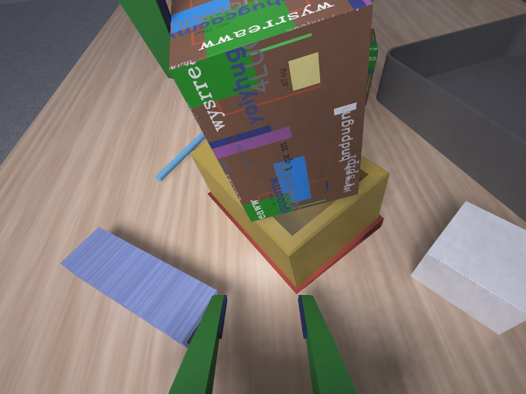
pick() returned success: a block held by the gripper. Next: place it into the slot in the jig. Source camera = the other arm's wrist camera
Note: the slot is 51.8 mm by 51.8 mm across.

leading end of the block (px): (292, 168)
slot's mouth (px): (296, 175)
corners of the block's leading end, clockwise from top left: (239, 146), (327, 121), (358, 194), (251, 222)
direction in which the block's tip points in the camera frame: [0.23, 0.52, 0.83]
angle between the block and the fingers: 6°
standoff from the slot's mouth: 12.2 mm
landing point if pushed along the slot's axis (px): (294, 183)
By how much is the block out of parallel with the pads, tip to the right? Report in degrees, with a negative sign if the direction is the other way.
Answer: 5
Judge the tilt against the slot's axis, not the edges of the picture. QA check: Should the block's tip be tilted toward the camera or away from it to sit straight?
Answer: The tip should be tilted 2° toward the camera.
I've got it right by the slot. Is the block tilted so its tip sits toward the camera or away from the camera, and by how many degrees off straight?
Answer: Tip away from the camera, 2°
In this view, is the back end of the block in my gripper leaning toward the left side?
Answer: Yes
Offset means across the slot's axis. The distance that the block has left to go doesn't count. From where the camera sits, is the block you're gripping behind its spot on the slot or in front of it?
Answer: In front
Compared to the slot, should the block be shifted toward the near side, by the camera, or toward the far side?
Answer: Toward the far side, 4.8 mm.
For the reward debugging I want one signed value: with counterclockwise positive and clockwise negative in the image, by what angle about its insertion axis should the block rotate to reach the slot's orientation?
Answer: 29°
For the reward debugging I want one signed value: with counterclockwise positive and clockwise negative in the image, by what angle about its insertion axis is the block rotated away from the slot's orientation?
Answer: -29°
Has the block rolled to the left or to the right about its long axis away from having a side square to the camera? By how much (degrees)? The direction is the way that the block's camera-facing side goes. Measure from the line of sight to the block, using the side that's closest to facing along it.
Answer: right, 2°
